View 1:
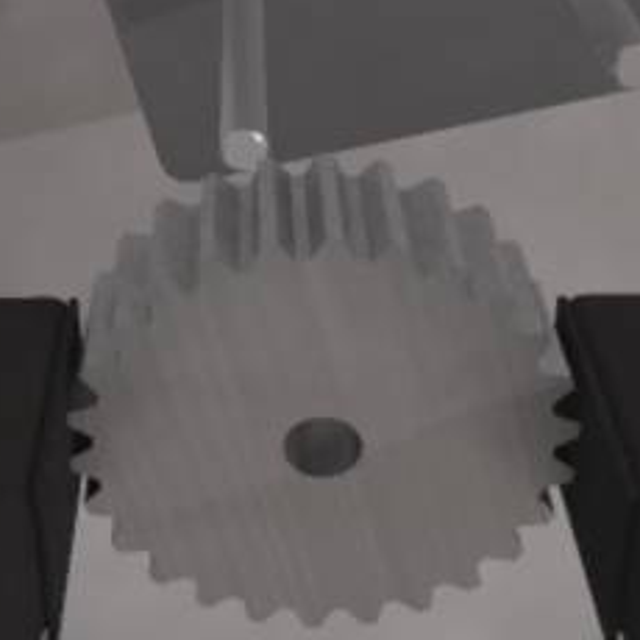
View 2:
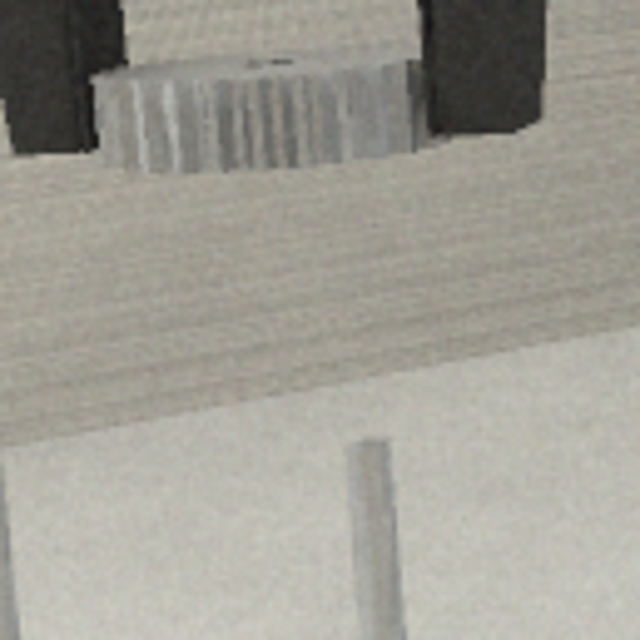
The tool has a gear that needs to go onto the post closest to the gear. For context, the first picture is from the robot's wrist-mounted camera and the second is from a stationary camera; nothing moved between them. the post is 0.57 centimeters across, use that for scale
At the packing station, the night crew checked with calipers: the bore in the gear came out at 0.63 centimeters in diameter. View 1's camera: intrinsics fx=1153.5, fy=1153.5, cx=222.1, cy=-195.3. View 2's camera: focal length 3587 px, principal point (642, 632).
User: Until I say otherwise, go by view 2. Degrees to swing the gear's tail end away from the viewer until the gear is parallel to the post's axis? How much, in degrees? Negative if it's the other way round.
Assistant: 0
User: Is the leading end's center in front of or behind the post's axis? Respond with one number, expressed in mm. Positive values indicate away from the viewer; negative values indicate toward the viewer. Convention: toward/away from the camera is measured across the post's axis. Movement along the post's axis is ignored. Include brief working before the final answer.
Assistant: View 2: leading end at (278, 151), post at (365, 436)
View 1: leading end at (314, 348), post at (244, 152)
Let g be the gap along the axis, d the offset away from view 2's camera, and s the offset to the right in view 2
s ≈ -7.2 mm
In view 2 it looks 33.4 mm out along the axis: 0.98 g + 0.18 d = 33.4
In view 1 it looks 16.3 mm out along the axis: 0.59 g + 0.77 d + 0.24 s = 16.3
Solving: g = 34.7 mm, d = -3.1 mm
=> -3.1
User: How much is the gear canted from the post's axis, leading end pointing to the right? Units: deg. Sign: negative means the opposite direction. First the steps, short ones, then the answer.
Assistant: Leading end at (278, 151)
10 mm back along its center line: (270, 63)
If it were straight, that would be at (270, 63)
The difference has a component of 0.0 px to the left
At about 8.8 px/mm, that's 0.0 / 8.8 = 0.0 mm
Its tail end leans asin(0.0 / 10) = 0° that way
=> 0
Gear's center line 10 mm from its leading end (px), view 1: (322, 447)
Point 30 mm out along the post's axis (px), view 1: (246, 353)
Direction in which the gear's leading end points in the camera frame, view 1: [0.01, -0.33, 0.94]
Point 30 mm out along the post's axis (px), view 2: (343, 182)
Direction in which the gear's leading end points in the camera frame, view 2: [0.07, 0.97, 0.24]
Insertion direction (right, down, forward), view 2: [0.07, 0.97, 0.24]
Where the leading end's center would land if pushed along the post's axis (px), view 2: (304, 446)
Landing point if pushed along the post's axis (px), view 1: (295, 114)
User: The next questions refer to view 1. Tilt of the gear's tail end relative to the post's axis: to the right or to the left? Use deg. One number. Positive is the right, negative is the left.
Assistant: 0
